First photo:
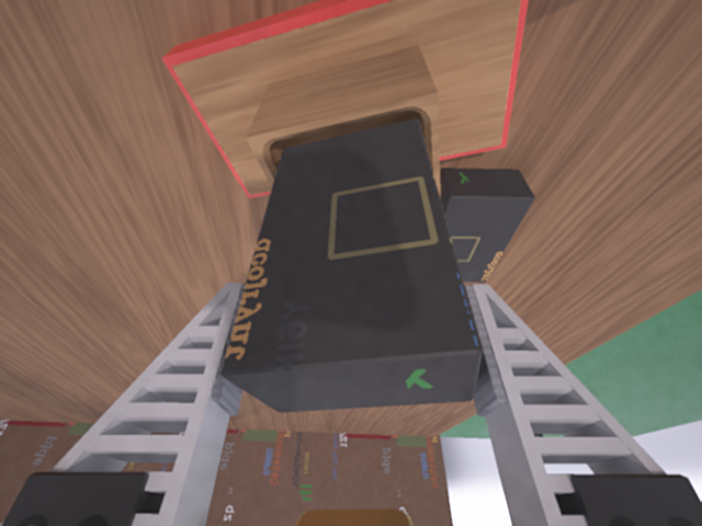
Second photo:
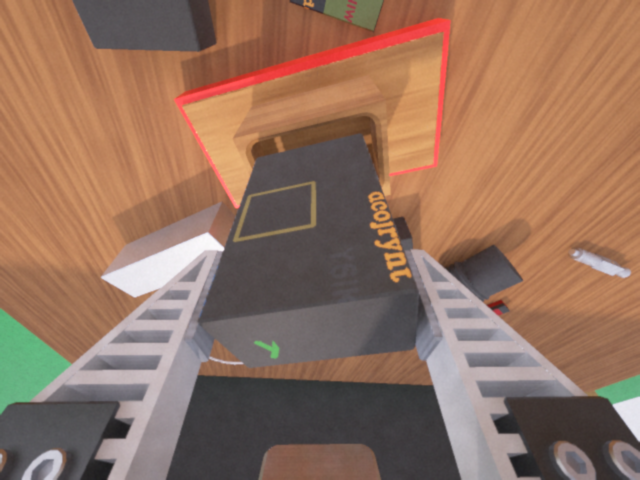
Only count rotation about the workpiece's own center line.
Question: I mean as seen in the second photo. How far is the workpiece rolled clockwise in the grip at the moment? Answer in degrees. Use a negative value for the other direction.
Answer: -14

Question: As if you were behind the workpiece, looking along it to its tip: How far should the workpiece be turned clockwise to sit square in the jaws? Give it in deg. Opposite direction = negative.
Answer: 14

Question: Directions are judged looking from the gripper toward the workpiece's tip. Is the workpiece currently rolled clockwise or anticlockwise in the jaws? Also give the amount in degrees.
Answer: Anticlockwise, 14°

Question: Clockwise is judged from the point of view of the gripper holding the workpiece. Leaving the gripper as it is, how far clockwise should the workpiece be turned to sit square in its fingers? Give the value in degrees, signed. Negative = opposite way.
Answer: 14

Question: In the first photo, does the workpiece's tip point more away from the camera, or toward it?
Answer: Away
